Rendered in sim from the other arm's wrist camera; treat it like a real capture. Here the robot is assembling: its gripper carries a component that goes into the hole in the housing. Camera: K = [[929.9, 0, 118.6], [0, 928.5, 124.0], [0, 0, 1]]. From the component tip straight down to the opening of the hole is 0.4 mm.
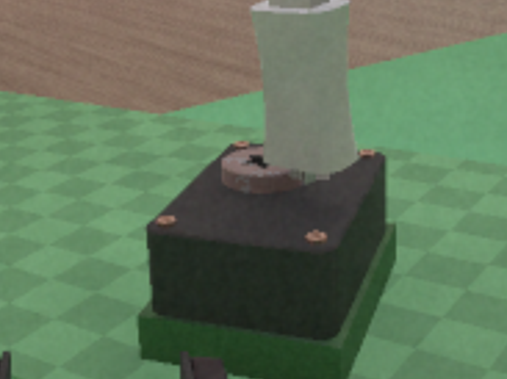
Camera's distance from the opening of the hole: 27.5 cm

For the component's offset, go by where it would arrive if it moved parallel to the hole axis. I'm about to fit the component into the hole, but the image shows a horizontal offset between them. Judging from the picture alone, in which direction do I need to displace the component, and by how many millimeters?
Left, 13.1 mm.

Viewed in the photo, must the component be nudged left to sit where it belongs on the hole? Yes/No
Yes
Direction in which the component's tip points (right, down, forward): [0.13, 0.94, 0.30]
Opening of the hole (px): (263, 160)

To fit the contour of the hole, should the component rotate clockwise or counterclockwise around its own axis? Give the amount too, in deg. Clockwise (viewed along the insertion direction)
Can't tell exactly from this view: somewhere between 7 degrees counterclockwise and 38 degrees counterclockwise. A closer look or another angle would help.
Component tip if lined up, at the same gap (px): (263, 159)
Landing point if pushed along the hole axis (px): (311, 178)
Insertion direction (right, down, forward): [0.08, 0.95, 0.29]

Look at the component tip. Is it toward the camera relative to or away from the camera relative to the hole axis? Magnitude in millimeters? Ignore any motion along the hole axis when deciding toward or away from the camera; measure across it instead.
Unclear from this view: somewhere between 18.0 mm toward and 8.0 mm toward. I'd look again from closer, or from another side.
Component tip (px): (311, 176)
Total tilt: 3 degrees
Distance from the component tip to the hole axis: 19.9 mm
